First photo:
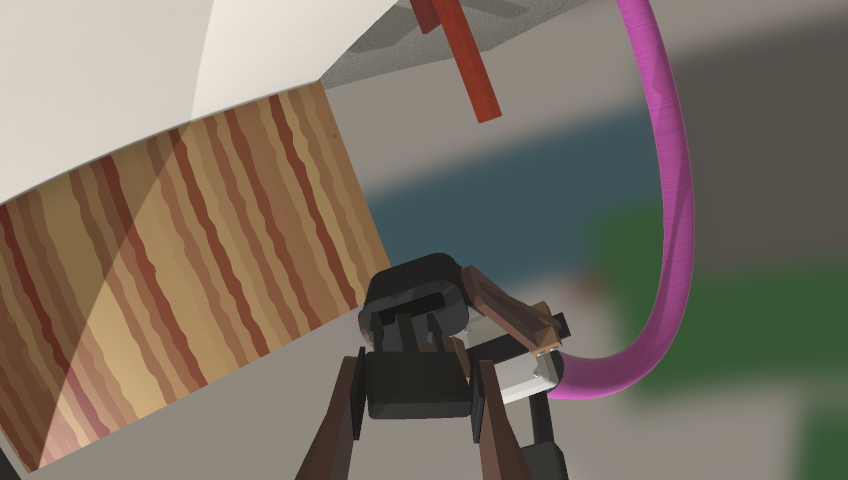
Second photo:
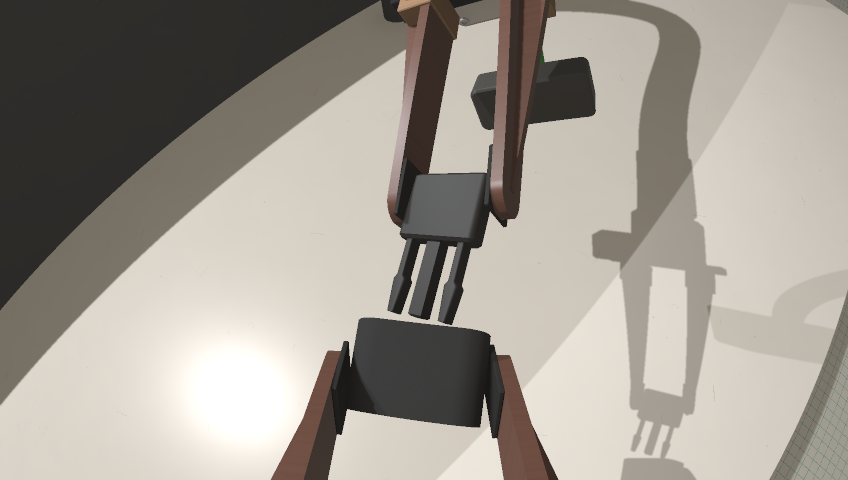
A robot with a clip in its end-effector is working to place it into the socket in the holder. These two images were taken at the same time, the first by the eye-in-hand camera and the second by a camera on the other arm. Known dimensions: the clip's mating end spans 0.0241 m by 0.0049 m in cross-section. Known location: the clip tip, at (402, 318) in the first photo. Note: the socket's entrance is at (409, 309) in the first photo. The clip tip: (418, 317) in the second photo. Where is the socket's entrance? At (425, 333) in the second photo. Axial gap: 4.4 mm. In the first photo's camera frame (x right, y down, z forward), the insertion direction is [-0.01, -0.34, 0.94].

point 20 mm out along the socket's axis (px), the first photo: (407, 340)
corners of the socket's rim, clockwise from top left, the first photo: (372, 313), (440, 291), (446, 306), (379, 327)
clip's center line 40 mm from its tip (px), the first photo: (419, 395)
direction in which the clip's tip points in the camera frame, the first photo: [-0.17, -0.38, 0.91]
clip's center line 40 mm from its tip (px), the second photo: (450, 194)
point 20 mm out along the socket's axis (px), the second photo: (434, 269)
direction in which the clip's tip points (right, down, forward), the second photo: [-0.25, 0.94, -0.25]
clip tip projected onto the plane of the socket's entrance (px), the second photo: (416, 332)
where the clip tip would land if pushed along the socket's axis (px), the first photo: (402, 312)

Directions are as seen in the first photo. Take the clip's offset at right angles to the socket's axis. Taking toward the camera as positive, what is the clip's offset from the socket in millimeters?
-1.2 mm

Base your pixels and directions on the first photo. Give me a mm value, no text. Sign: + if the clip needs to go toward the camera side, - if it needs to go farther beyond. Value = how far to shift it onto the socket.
1.2

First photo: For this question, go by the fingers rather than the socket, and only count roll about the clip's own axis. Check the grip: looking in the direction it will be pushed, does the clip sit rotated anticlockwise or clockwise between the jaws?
It sits rotated clockwise between the jaws.

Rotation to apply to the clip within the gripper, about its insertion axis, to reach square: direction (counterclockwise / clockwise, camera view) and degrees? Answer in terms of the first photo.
counterclockwise, 4.9°

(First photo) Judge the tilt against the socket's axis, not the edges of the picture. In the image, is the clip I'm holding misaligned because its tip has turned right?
No

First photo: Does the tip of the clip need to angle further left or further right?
Further right

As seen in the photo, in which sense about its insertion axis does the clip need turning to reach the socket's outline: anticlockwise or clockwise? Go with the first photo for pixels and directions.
anticlockwise

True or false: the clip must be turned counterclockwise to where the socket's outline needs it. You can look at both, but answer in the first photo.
True

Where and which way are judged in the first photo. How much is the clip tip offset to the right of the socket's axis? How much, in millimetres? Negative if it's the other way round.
-2.4

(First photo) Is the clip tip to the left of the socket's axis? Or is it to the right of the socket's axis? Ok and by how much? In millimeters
left, 2.4 mm

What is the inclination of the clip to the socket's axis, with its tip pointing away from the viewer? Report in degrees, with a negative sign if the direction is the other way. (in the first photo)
-1.9

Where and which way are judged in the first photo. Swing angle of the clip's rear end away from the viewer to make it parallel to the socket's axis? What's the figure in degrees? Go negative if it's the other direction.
-1.9
